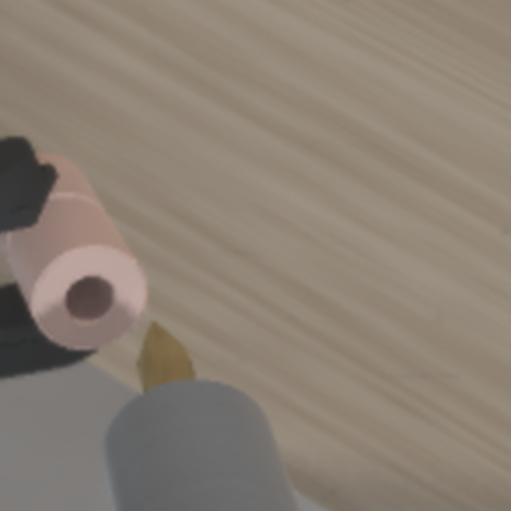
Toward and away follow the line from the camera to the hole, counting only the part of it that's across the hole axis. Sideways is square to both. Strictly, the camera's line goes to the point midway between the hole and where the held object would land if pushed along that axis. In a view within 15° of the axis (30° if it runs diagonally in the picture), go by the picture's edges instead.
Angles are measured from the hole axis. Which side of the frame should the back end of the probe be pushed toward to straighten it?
Right
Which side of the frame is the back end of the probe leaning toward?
Left
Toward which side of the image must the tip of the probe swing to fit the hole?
Left
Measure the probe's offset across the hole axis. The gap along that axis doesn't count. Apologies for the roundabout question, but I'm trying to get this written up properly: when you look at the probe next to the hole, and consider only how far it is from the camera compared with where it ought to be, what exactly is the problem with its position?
It's too close to the camera
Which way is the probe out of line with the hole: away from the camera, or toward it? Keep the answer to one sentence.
It is out of line toward the camera.
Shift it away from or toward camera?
Away
